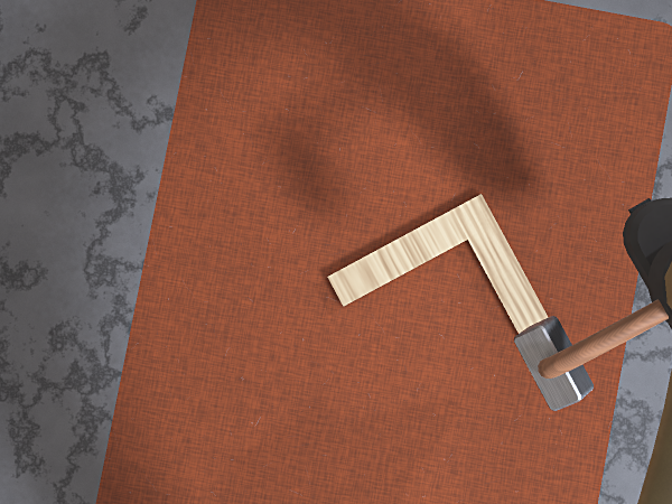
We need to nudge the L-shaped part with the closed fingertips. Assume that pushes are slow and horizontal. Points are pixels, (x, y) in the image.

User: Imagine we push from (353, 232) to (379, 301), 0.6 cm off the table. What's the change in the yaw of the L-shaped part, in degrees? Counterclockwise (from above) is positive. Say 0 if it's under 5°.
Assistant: 22
